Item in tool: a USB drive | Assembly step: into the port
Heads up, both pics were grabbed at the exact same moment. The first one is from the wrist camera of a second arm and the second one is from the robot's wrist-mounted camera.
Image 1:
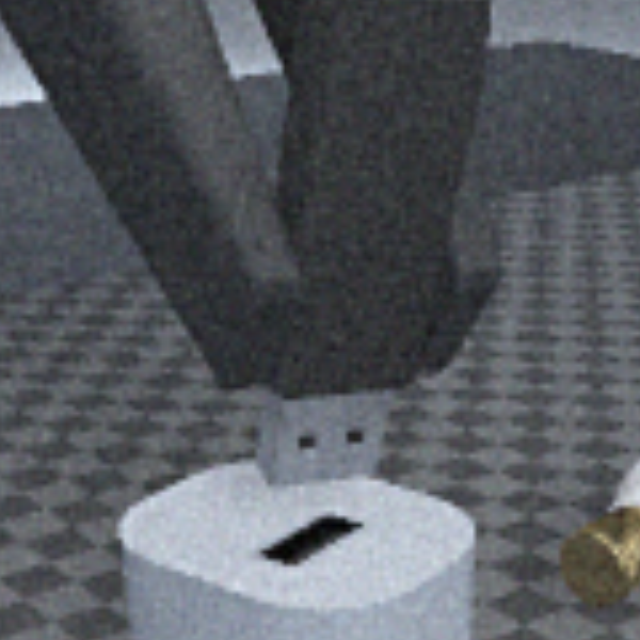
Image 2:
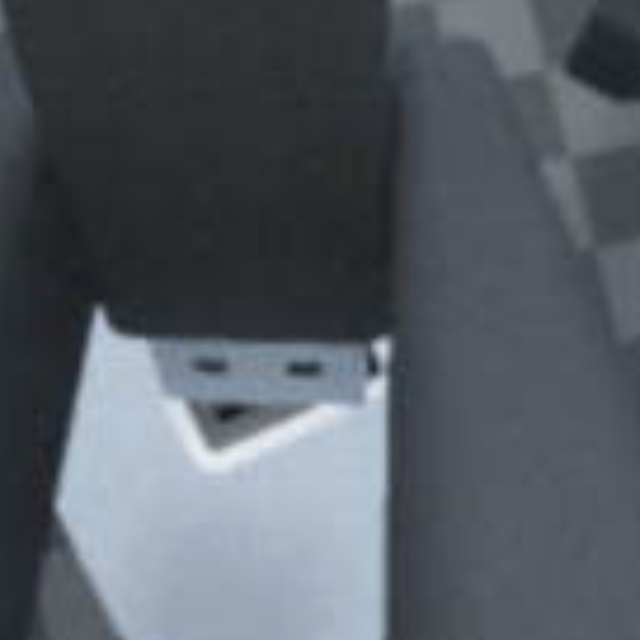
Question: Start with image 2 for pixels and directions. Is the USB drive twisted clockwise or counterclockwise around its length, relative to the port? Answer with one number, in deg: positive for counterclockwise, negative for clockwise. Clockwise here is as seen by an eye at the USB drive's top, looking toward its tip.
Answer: -29
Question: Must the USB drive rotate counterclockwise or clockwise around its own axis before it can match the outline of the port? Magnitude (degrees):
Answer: counterclockwise, 29 deg
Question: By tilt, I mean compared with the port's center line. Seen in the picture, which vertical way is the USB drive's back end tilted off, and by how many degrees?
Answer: Up, 17°
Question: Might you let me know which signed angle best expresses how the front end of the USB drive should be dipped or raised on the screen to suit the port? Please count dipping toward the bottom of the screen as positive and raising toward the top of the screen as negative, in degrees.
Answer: -17°
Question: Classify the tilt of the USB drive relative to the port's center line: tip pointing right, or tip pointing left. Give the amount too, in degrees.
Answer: right, 4 deg
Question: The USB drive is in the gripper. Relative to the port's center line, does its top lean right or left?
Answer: left
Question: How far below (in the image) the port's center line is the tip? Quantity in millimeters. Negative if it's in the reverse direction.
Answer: 0.4
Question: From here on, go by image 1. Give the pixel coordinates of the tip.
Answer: (314, 470)
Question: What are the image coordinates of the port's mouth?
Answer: (311, 539)
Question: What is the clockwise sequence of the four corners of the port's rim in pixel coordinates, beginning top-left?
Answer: (255, 554), (328, 513), (365, 524), (293, 567)
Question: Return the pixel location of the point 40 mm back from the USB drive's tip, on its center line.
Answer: (385, 90)
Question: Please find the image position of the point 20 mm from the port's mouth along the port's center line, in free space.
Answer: (305, 356)
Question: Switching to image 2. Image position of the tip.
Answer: (267, 372)
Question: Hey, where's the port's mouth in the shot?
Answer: (281, 381)
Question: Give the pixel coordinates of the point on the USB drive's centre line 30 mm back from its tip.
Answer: (220, 105)
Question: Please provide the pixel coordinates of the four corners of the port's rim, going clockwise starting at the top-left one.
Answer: (175, 387), (350, 305), (387, 373), (211, 457)
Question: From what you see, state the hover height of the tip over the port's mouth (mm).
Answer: 7.7 mm
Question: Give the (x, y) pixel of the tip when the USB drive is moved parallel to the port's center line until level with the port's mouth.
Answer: (268, 386)
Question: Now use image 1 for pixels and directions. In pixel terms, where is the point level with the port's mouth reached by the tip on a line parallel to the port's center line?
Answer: (317, 536)
